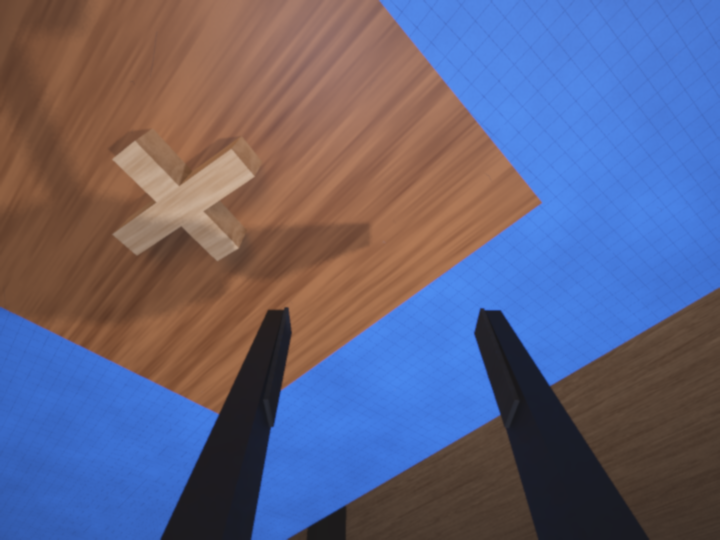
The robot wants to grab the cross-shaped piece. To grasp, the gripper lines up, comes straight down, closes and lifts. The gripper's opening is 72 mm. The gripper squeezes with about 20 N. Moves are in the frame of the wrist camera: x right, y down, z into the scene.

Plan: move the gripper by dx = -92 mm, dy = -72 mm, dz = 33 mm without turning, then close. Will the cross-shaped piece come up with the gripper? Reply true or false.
true

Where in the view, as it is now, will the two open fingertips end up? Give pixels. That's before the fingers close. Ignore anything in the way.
(106, 156) and (260, 157)

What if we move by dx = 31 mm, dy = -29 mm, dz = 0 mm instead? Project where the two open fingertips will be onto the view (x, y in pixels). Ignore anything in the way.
(371, 245) and (556, 246)

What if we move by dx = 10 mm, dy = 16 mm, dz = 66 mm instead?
(329, 334) and (459, 335)
